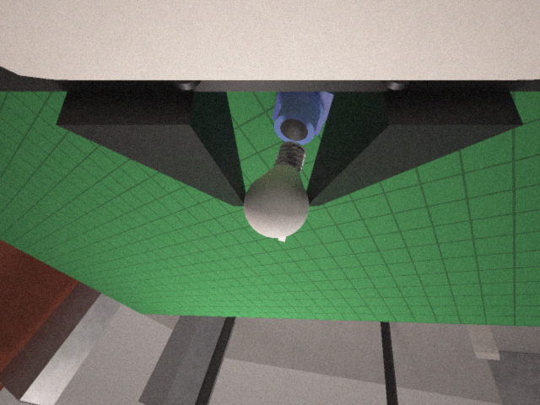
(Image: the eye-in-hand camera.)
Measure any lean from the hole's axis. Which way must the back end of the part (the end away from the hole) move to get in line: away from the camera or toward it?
Toward it
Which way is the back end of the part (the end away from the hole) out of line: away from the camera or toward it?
Away from the camera
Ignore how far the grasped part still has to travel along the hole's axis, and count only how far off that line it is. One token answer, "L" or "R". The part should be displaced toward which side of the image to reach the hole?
L
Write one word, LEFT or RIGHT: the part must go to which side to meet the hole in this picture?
LEFT
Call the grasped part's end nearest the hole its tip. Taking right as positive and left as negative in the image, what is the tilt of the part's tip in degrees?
-2°
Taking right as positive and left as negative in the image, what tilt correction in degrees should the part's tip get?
2°
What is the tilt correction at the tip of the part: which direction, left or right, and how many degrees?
Right, 2°
